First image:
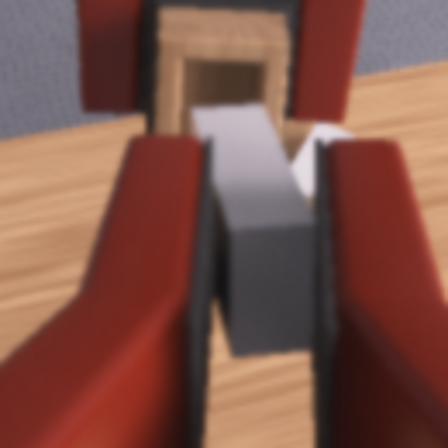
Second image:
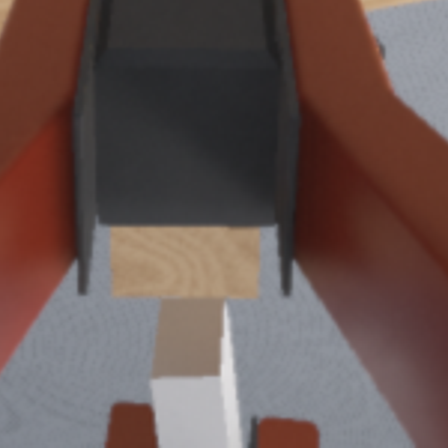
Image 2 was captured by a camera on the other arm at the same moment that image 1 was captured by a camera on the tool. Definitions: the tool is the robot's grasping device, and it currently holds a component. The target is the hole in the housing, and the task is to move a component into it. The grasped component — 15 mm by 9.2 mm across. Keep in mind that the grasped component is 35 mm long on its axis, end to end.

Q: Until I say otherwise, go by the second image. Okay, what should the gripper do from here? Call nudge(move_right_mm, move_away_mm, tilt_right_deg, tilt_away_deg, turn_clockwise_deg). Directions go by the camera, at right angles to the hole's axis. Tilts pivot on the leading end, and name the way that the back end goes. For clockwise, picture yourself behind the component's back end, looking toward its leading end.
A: nudge(-0.7, 1.7, -6, 5, 3)
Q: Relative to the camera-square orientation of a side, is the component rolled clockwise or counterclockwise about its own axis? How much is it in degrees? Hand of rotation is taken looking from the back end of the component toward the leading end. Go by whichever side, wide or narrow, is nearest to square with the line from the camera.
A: 8.6 deg counterclockwise
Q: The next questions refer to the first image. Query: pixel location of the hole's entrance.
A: [218, 118]
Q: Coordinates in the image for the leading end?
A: [227, 161]
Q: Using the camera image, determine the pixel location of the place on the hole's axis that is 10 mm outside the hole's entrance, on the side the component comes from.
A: [220, 151]
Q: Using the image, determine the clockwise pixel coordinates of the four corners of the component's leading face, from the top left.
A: [191, 109], [262, 105], [262, 212], [192, 217]
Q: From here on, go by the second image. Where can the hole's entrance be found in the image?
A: [185, 231]
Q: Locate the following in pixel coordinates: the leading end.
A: [189, 335]
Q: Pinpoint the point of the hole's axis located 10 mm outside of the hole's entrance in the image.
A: [185, 291]
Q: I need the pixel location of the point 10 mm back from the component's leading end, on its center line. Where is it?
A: [196, 397]
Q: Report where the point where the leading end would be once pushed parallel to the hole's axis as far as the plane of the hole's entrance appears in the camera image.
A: [190, 240]
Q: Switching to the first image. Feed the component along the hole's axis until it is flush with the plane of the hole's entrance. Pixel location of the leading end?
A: [224, 107]
